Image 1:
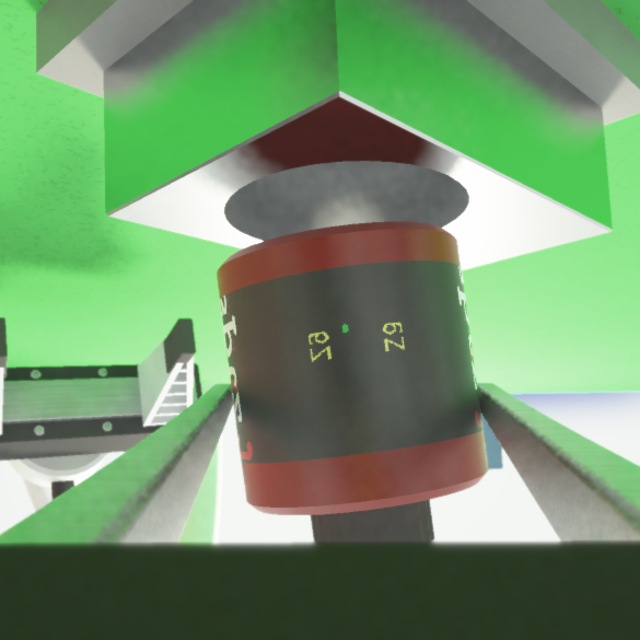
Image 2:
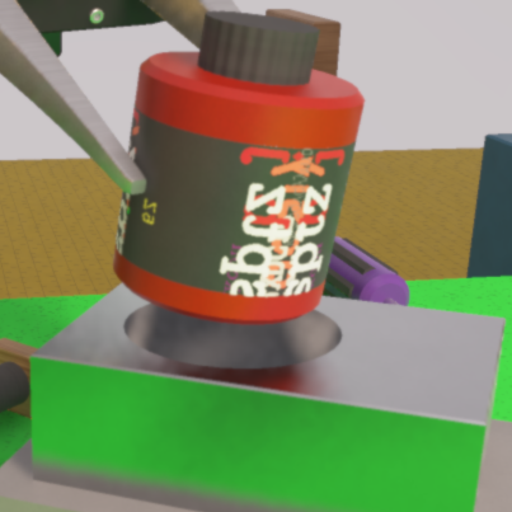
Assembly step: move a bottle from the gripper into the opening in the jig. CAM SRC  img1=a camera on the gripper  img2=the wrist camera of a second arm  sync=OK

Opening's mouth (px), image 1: (346, 212)
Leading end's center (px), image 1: (335, 252)
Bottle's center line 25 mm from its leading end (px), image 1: (350, 361)
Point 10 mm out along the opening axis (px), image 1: (348, 253)
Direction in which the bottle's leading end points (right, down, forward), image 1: [-0.13, -0.99, 0.00]
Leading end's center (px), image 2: (215, 285)
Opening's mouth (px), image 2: (231, 327)
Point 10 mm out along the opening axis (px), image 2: (233, 291)
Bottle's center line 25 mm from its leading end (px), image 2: (231, 192)
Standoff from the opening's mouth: 10.7 mm
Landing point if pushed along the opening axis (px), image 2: (213, 324)
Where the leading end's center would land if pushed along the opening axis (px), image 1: (333, 206)
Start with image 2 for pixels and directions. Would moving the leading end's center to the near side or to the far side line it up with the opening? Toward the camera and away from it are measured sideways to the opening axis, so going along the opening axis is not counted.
Near side
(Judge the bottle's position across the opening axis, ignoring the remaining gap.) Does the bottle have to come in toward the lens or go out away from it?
in
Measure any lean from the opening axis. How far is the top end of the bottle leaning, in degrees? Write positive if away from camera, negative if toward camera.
-2°
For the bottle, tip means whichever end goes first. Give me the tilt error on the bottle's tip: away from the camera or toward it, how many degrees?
Away from the camera, 2°
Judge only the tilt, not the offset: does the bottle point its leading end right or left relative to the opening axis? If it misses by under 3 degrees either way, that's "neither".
Left
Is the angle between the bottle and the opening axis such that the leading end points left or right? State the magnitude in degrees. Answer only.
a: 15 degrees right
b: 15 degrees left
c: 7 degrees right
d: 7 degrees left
d
